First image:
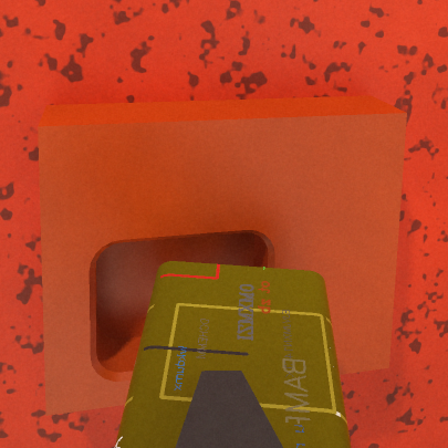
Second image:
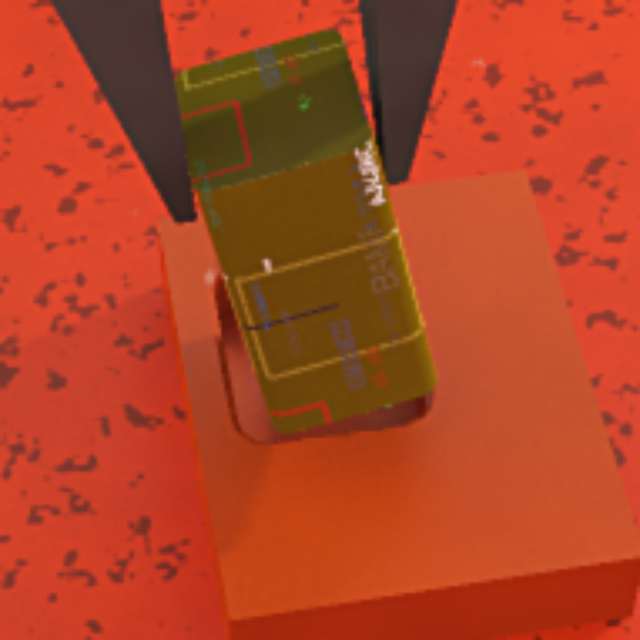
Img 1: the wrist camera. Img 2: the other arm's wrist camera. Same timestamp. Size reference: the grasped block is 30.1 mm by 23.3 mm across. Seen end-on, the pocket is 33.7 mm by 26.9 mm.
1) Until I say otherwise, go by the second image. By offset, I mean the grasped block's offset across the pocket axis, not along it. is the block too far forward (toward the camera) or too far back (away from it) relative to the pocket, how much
too far forward, 8.3 mm
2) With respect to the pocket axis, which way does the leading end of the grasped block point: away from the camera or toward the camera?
toward
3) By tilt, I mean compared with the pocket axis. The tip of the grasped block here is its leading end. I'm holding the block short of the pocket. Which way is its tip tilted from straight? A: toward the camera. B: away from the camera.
A
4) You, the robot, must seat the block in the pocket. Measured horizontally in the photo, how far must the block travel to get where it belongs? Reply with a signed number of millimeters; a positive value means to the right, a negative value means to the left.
-3.3 mm
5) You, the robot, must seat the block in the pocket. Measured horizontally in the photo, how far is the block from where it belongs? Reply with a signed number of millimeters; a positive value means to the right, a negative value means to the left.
+3.3 mm
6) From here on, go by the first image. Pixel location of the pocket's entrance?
(184, 305)
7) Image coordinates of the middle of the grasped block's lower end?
(238, 317)
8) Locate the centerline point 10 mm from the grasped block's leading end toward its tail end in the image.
(236, 364)
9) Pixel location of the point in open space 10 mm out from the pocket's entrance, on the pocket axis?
(192, 338)
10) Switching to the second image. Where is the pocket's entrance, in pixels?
(317, 336)
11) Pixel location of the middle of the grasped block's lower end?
(341, 347)
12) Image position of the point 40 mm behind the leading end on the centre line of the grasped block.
(270, 108)
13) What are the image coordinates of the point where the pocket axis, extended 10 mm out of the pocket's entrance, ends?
(317, 292)
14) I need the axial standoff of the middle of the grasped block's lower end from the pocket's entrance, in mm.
8.0 mm
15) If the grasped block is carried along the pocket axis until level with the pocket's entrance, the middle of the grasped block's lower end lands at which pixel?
(340, 382)
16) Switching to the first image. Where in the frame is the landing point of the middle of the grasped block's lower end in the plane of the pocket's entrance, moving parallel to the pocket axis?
(228, 292)
